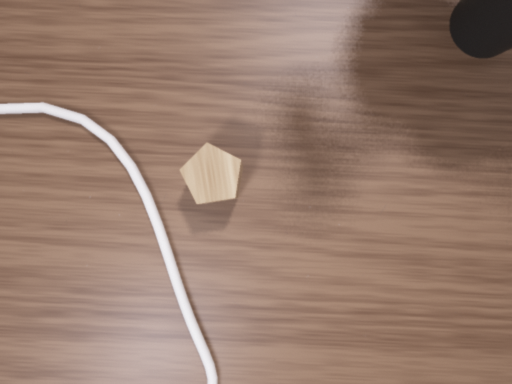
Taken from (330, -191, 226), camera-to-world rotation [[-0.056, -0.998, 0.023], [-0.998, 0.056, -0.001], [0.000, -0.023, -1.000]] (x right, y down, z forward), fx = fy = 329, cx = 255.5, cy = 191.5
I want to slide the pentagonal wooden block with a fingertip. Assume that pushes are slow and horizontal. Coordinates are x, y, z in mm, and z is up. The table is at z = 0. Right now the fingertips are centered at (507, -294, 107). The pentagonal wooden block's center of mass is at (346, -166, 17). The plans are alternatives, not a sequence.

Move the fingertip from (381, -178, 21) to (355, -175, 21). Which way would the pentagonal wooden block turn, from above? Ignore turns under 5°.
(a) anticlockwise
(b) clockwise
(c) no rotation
b

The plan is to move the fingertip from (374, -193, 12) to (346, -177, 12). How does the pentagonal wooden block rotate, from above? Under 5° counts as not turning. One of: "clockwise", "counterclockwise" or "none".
clockwise

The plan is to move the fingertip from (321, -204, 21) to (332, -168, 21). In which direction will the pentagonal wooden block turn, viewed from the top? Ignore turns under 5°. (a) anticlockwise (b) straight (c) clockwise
c
